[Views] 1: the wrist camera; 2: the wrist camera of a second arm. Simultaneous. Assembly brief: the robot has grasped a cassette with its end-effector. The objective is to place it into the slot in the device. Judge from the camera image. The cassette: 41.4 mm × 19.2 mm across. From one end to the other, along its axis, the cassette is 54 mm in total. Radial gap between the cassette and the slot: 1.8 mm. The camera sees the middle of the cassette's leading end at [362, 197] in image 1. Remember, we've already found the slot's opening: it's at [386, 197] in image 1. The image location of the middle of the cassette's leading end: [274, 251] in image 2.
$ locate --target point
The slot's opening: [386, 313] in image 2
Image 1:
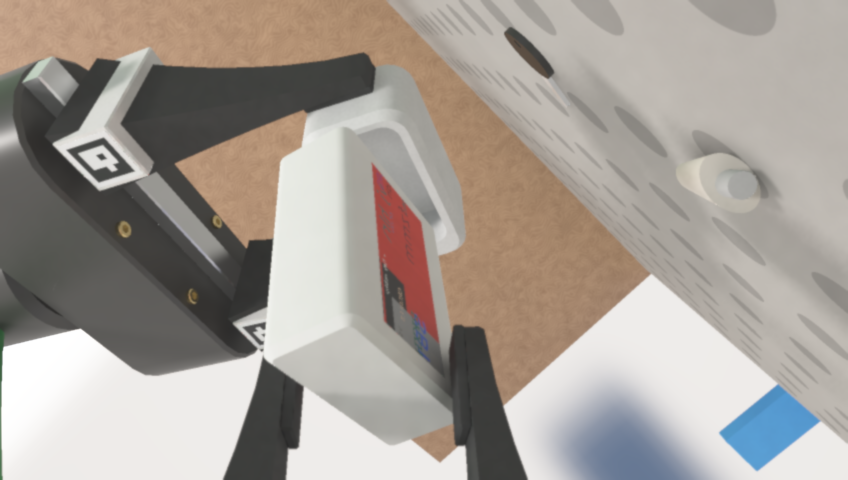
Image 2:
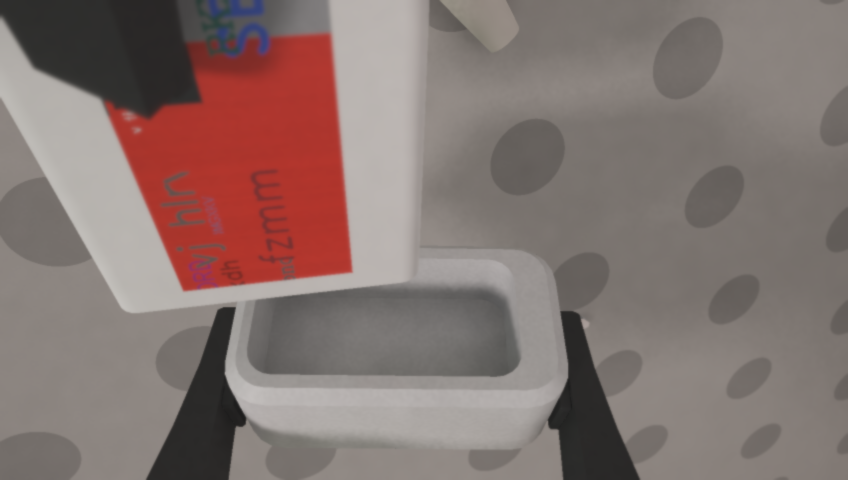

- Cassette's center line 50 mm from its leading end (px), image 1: [372, 374]
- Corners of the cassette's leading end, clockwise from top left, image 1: [284, 159], [344, 126], [429, 229], [376, 255]
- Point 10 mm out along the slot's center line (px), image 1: [385, 222]
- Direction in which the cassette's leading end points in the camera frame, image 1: [-0.10, -0.70, 0.71]
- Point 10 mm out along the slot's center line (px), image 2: [384, 281]
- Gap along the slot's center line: 16.8 mm
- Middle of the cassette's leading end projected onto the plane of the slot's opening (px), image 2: [290, 308]
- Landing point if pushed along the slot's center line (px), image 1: [364, 153]

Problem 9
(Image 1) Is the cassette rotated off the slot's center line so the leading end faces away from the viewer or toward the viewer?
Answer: Away

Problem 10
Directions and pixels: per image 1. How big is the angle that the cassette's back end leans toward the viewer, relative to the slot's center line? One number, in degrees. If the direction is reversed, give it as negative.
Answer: +1.9

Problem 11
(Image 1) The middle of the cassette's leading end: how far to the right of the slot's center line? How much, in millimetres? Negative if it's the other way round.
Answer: -6.2

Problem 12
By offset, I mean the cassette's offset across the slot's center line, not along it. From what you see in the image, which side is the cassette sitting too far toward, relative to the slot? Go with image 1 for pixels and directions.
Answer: The left

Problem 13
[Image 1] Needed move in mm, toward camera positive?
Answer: -15.2 mm

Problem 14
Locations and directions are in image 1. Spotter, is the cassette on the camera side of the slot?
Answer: Yes

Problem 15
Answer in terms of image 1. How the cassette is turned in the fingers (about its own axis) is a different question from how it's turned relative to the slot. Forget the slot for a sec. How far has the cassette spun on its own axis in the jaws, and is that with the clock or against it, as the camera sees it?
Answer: 31.9 degrees against the clock

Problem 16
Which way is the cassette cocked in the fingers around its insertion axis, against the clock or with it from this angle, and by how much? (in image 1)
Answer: Against the clock, 31.9°

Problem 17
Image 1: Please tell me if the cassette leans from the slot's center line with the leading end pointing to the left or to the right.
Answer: Left

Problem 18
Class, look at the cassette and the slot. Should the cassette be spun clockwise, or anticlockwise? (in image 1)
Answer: clockwise

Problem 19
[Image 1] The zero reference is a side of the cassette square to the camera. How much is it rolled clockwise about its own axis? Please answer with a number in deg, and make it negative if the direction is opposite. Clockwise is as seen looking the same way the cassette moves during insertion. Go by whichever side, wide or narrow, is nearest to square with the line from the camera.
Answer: -31.0

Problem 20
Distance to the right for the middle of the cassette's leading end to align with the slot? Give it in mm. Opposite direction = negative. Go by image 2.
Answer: +15.9

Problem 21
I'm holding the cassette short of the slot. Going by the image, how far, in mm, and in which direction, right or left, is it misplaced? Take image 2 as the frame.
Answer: 15.9 mm, left
